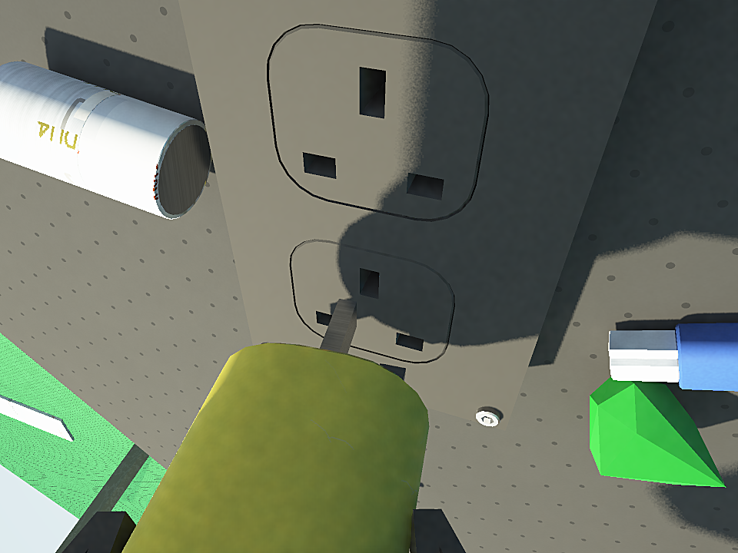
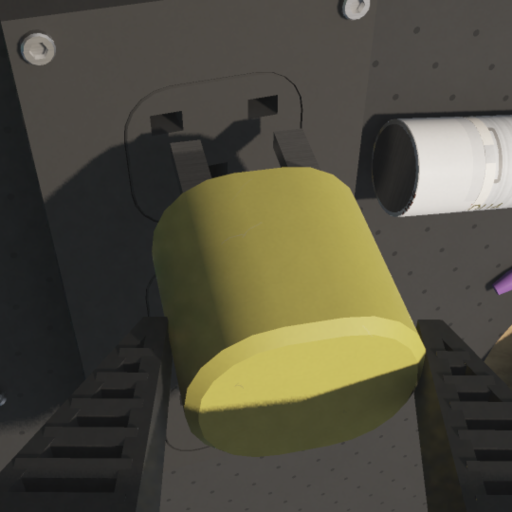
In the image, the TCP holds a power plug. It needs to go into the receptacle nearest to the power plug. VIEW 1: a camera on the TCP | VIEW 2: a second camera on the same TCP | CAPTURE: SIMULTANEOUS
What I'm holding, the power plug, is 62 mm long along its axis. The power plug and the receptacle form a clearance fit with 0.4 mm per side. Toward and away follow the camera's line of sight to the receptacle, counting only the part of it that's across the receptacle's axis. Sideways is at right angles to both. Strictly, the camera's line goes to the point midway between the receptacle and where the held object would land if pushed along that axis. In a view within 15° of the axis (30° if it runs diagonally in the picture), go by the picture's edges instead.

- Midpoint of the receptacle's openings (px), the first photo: (368, 305)
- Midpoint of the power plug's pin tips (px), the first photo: (348, 334)
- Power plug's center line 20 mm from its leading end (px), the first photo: (324, 404)
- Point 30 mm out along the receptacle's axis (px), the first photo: (321, 404)
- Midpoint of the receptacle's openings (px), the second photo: (217, 152)
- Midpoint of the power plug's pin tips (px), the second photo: (236, 178)
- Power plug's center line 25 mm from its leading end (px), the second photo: (262, 255)
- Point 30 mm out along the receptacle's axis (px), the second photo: (259, 231)
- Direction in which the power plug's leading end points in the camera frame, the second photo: [-0.23, -0.76, 0.61]
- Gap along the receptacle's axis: 10.6 mm
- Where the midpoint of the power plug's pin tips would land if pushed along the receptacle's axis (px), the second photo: (222, 152)
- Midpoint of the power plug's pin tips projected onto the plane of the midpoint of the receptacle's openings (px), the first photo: (363, 303)

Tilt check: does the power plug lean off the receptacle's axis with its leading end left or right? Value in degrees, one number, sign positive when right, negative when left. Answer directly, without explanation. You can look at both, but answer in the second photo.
7

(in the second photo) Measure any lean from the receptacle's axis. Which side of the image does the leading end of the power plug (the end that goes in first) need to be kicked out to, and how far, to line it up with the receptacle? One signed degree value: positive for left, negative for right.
7°

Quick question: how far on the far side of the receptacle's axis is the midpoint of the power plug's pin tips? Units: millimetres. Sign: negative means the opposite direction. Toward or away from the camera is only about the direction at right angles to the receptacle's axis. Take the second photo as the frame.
0.8

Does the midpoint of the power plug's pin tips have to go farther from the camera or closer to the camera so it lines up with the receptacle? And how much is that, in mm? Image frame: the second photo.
0.8 mm closer

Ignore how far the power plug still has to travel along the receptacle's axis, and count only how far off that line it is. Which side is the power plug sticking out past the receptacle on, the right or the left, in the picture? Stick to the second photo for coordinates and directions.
right

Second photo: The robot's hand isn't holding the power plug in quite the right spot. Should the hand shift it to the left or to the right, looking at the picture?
It should shift it to the left.

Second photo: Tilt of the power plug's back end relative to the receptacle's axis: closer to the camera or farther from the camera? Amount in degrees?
0°
